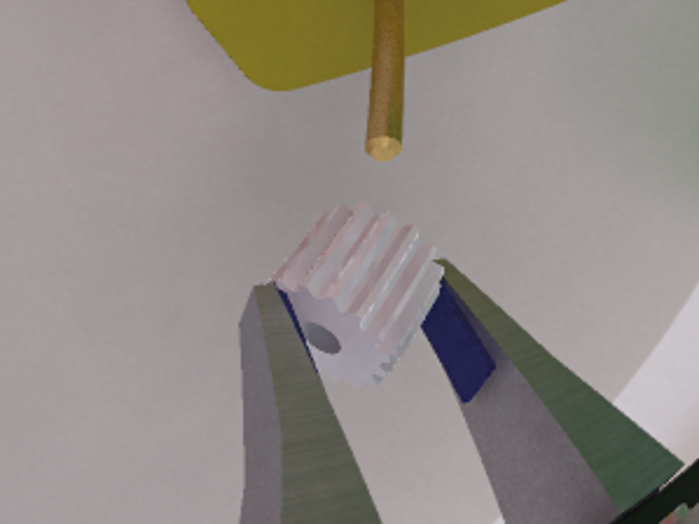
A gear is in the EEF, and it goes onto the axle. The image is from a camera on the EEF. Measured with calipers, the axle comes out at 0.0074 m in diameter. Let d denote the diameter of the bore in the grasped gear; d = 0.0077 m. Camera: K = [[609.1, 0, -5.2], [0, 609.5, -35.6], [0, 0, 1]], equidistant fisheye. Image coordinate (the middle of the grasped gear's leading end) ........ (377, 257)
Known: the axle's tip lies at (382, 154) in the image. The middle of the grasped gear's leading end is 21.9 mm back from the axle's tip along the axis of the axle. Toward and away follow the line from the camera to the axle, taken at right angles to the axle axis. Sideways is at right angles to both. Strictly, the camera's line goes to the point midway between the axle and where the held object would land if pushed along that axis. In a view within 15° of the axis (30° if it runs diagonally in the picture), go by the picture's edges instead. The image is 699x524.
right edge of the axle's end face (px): (394, 154)
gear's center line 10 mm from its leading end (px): (346, 302)
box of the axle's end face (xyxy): [370, 146, 394, 161]
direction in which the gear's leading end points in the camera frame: [0.78, -0.45, 0.43]
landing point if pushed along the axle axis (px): (390, 148)

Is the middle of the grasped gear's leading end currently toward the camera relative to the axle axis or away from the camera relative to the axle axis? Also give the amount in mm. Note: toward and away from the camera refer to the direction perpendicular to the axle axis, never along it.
2 mm toward

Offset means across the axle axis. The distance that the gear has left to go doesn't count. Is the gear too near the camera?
Yes

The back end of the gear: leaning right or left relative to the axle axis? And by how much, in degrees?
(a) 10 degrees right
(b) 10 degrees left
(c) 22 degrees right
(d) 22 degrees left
d
